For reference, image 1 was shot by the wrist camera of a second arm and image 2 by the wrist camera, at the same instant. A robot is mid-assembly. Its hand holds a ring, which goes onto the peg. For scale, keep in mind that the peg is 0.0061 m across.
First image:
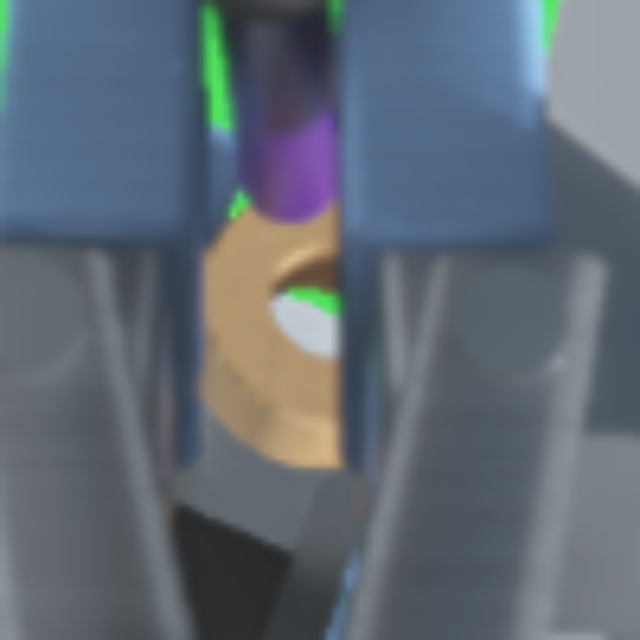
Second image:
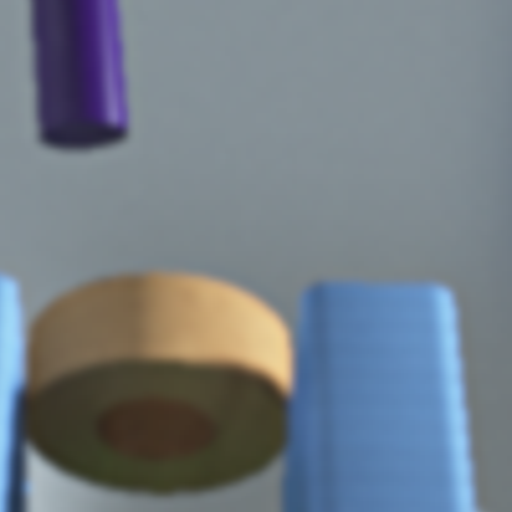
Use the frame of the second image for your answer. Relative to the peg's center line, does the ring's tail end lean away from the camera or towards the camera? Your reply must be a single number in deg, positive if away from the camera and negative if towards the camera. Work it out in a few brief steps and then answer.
If it were straight, the ring would be seen about 77° from end-on
It's seen about 58° from end-on
Its tail end leans 77 - 58 = 19° towards the camera, so its leading end points away from the camera
Answer: -19
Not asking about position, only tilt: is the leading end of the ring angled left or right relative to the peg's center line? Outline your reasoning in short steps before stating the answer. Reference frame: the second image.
Leading end at (157, 343)
10 mm back along its center line: (154, 490)
If it were straight, that would be at (170, 508)
The difference has a component of 14.8 px left
At about 16.72 px/mm, that's 14.8 / 16.72 = 0.9 mm
Its tail end leans asin(0.9 / 10) = 5° that way, so its leading end points right
Answer: right
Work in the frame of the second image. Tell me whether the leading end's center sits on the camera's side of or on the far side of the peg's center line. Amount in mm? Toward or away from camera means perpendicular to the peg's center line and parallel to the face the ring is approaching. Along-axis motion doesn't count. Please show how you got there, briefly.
The second image: leading end at (157, 343), peg at (83, 136)
The first image: leading end at (328, 300), peg at (288, 172)
Let g be the gap along the axis, d the offset away from the second image's camera, and s the offset to the right in the second image
s ≈ 3.7 mm
In the second image it looks 13.1 mm out along the axis: 0.95 g + 0.31 d = 13.1
In the first image it looks 8.0 mm out along the axis: 0.23 g - 0.87 d + 0.44 s = 8.0
Solving: g = 14.9 mm, d = -3.4 mm
Answer: camera's side, 3.4 mm
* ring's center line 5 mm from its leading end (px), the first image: (312, 337)
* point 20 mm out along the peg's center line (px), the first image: (294, 246)
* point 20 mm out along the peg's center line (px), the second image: (105, 440)
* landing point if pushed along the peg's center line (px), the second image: (138, 116)
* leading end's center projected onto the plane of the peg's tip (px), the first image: (326, 249)
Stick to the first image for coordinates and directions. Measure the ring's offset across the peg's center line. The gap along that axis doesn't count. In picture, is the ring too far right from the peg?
Yes
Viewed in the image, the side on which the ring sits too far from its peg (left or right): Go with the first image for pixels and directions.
Right
